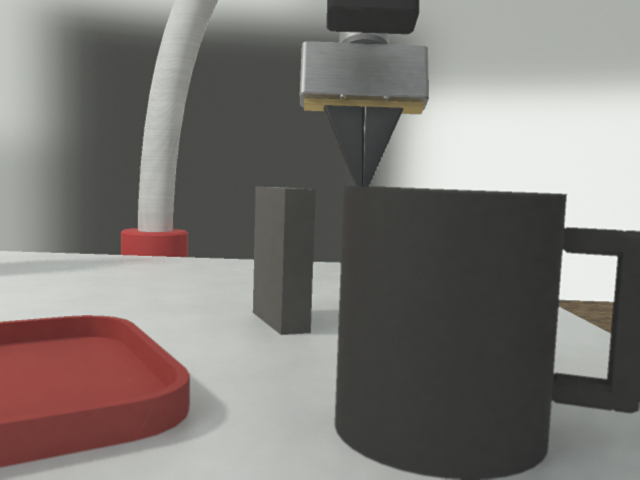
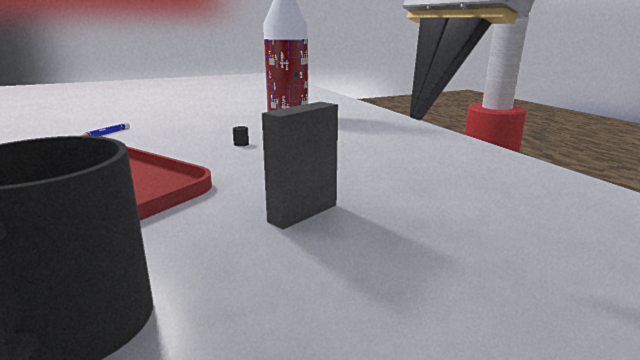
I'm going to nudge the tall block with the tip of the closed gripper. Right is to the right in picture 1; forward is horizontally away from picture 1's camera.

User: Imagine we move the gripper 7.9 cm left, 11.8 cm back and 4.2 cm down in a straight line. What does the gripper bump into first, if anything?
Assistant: The tall block
